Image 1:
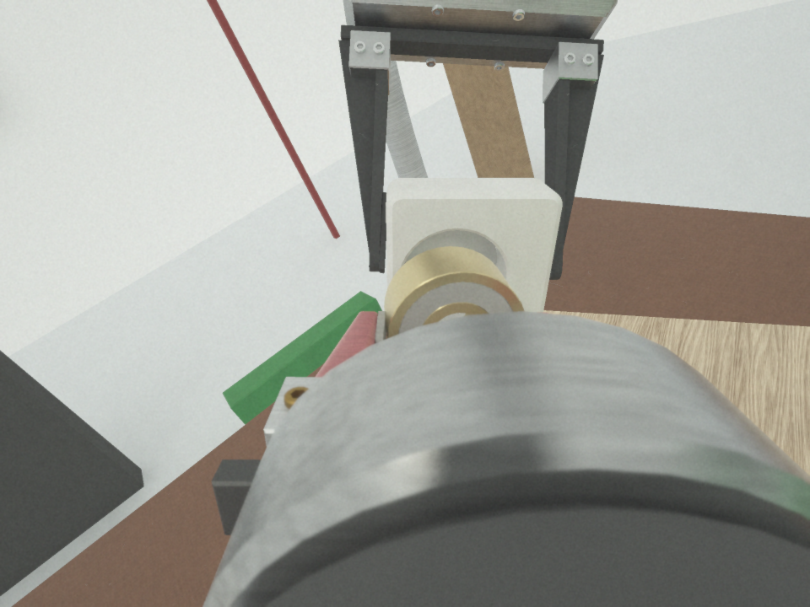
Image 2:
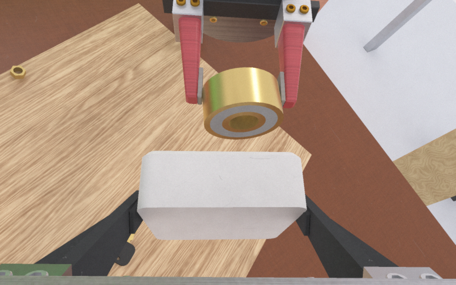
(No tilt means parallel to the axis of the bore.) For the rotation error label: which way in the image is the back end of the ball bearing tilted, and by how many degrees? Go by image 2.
Left, 3.7°
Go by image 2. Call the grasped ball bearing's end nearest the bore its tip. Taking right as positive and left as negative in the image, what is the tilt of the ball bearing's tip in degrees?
3.7°
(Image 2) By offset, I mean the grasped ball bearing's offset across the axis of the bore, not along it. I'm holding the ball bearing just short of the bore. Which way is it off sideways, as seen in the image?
Right.
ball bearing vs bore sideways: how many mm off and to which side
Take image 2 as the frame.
7.3 mm, right
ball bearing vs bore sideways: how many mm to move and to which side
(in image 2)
7.3 mm, left
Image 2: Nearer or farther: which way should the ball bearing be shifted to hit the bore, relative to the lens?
Farther
